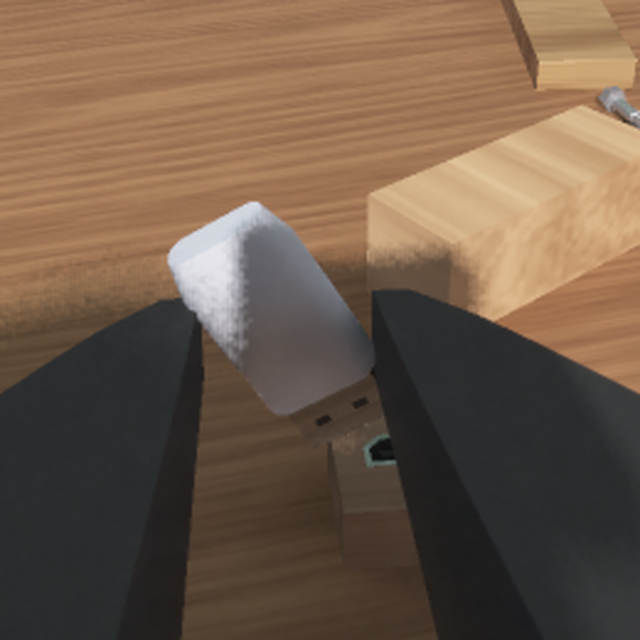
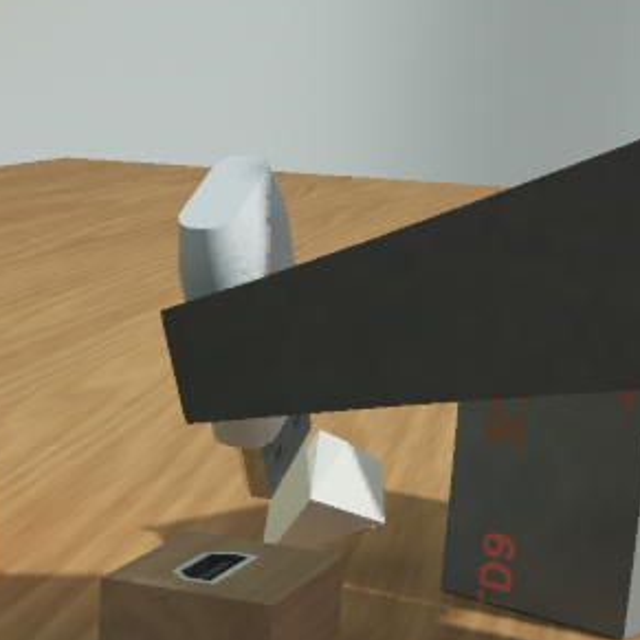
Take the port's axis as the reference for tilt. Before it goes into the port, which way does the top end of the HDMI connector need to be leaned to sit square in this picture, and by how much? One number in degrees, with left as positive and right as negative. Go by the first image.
-29°
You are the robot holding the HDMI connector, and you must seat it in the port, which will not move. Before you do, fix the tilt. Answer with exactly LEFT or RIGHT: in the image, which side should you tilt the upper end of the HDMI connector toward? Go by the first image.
RIGHT
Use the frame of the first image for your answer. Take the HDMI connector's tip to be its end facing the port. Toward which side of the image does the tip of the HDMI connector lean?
Right
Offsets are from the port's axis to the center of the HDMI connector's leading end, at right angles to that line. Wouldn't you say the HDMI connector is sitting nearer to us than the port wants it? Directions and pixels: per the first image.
Yes
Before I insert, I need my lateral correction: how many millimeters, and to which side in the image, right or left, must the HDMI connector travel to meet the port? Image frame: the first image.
9.3 mm, right
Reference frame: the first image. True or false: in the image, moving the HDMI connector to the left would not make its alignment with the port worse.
False
